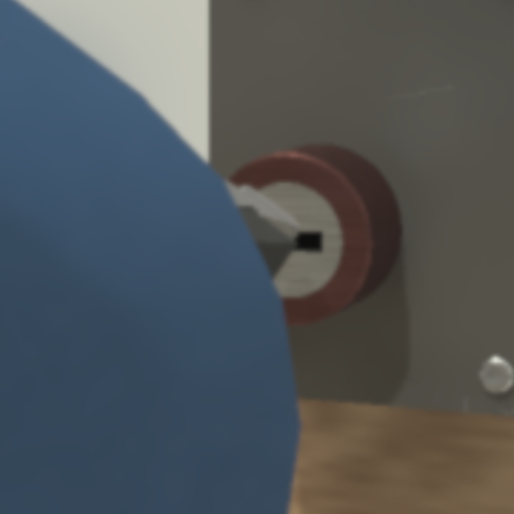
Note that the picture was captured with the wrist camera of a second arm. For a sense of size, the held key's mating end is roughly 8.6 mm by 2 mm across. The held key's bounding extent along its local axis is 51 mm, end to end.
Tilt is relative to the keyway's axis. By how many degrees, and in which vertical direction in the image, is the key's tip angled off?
14° down
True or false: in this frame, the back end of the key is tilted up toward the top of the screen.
True
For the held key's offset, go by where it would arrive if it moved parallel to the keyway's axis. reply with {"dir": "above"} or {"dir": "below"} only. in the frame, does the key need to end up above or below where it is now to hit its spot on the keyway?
{"dir": "below"}
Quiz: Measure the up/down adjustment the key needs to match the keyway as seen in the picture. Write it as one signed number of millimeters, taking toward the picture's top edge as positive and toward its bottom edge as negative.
-3.1 mm
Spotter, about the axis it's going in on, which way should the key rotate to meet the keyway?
Counterclockwise
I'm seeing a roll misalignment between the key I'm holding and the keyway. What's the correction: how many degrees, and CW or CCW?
33° CCW
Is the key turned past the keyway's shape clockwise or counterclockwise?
clockwise
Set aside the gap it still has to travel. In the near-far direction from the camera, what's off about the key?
It's too near the camera.
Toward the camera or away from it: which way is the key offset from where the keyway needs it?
Toward
